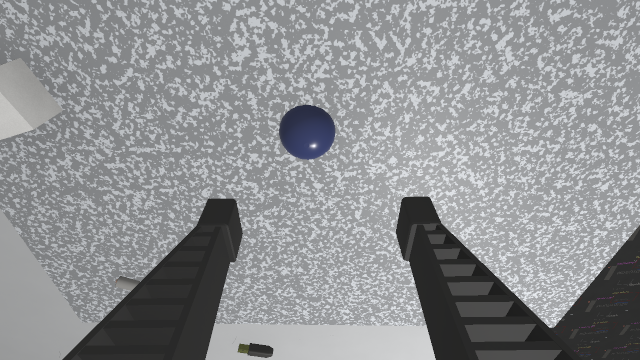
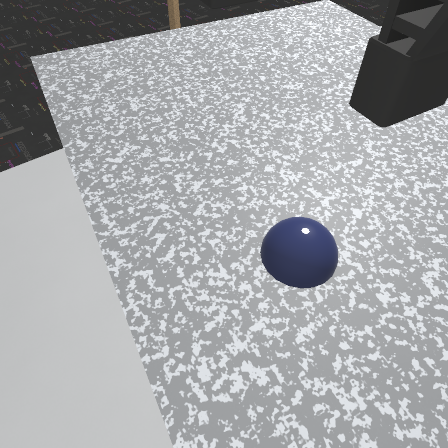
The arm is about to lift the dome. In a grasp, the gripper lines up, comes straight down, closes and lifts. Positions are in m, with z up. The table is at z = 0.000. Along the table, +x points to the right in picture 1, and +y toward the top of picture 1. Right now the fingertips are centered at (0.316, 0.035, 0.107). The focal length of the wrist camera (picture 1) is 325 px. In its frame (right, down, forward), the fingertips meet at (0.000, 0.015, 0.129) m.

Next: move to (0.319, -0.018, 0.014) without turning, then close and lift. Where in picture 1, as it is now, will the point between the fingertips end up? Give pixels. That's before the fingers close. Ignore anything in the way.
(323, 183)

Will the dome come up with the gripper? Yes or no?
No

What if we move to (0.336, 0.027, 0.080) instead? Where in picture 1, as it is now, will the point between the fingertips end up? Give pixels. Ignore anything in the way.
(360, 191)

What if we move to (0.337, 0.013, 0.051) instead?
(356, 179)

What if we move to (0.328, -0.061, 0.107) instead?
(341, 342)

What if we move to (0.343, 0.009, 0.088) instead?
(374, 231)

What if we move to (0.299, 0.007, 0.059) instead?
(289, 197)

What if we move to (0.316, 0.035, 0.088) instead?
(318, 187)

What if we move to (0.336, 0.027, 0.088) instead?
(363, 202)

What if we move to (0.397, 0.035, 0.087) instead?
(499, 186)
